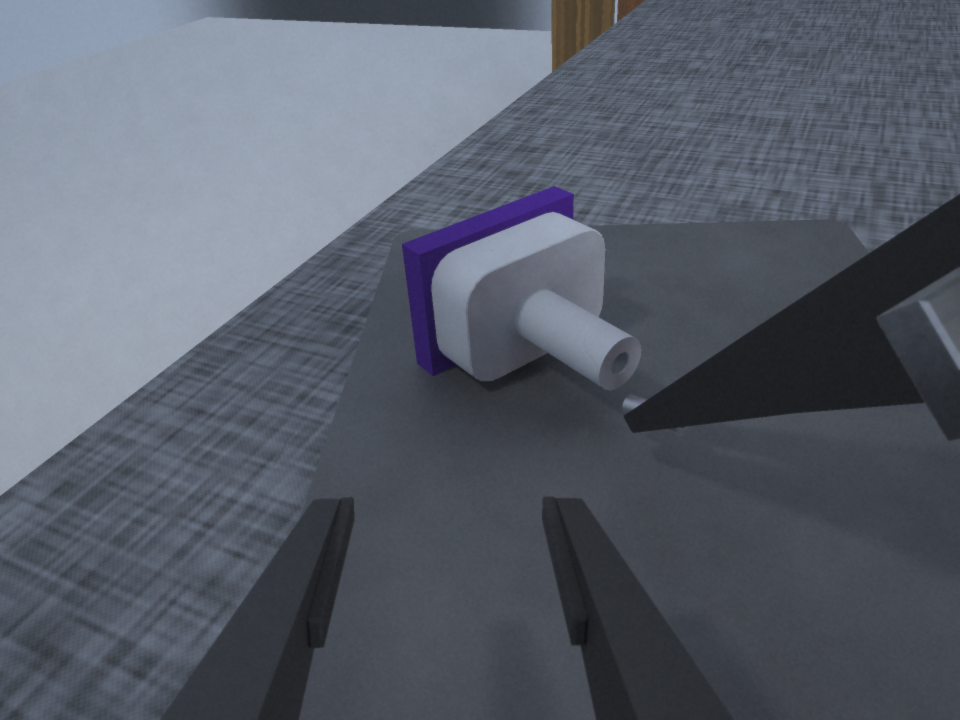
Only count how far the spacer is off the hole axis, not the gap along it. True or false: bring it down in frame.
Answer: False

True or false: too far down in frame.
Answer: True

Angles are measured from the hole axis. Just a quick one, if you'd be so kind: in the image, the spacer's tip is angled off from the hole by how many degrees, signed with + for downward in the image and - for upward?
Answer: +12.3°
